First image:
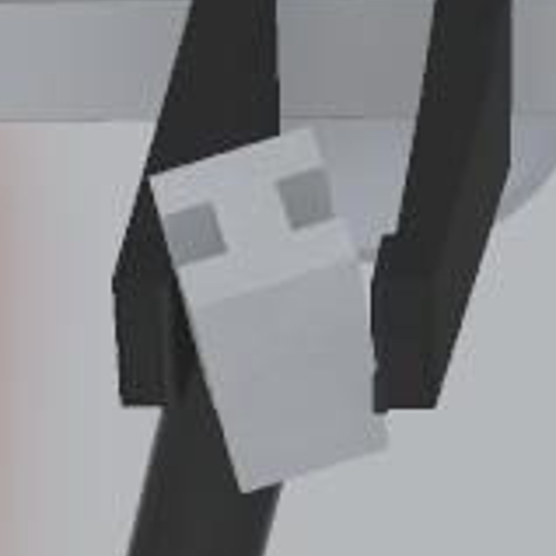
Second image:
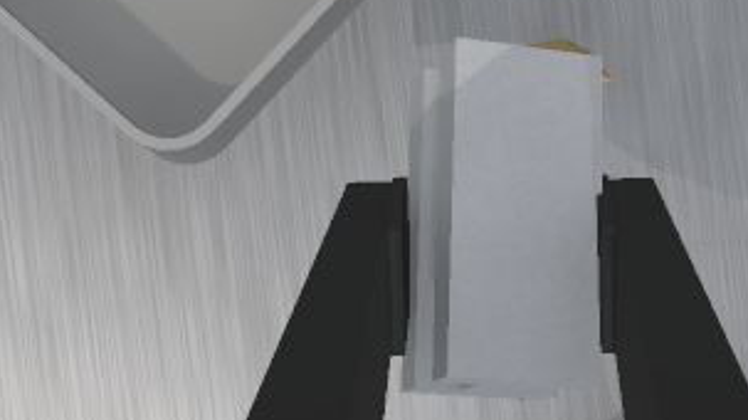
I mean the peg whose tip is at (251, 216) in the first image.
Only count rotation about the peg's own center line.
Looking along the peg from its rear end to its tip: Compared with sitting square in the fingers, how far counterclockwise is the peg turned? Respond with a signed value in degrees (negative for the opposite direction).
-20

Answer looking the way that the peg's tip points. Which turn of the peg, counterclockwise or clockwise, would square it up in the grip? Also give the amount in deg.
20° counterclockwise
